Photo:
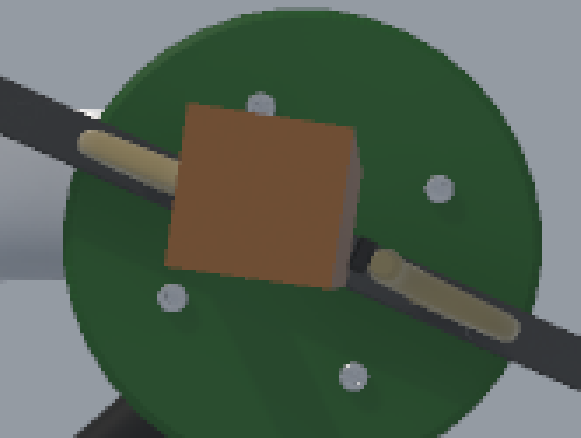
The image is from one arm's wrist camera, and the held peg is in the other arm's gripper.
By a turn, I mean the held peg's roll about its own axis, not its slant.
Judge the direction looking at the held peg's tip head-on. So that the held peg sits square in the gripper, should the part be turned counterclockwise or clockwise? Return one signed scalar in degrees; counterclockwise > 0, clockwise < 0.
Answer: -16

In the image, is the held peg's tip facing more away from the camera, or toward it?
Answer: Toward
